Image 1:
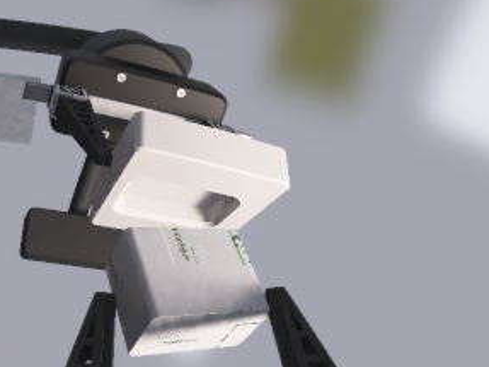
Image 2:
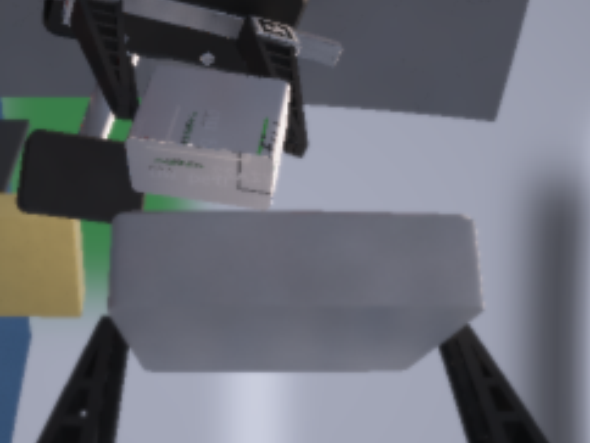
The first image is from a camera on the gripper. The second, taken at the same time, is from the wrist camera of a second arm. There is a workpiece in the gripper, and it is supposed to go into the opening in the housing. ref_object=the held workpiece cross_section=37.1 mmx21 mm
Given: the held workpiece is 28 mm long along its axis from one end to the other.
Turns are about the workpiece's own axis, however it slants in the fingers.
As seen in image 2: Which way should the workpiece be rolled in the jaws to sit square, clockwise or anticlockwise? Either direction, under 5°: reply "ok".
clockwise
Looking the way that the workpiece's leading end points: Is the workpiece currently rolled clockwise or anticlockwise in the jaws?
clockwise
